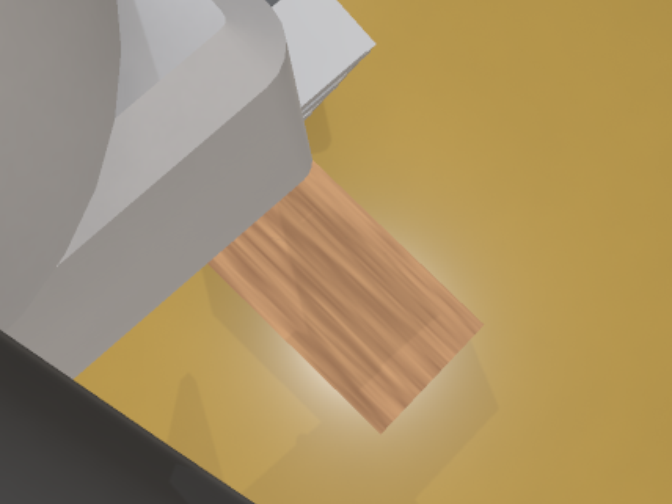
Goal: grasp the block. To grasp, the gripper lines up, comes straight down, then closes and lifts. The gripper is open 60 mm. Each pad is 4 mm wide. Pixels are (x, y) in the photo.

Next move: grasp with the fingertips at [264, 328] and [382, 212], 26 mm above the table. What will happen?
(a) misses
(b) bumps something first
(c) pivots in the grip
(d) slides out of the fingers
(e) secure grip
e
